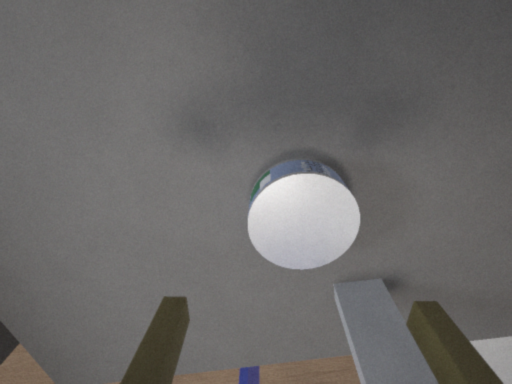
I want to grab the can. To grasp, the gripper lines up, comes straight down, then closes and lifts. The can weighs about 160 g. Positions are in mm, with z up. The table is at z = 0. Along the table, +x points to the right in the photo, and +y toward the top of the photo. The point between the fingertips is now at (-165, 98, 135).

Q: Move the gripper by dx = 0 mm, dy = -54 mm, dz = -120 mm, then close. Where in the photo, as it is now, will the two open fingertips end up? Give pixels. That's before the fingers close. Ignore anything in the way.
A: (228, 242) and (327, 243)

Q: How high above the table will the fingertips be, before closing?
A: 15 mm

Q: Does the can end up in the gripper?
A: No

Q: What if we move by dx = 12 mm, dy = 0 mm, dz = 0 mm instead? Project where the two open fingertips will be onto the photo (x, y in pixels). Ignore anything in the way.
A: (218, 309) and (440, 314)

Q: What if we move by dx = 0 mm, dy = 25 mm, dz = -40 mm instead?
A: (203, 207) and (381, 209)

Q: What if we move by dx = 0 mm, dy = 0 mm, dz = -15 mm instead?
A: (196, 282) and (393, 285)

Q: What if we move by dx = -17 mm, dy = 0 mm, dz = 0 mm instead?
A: (145, 308) and (365, 312)
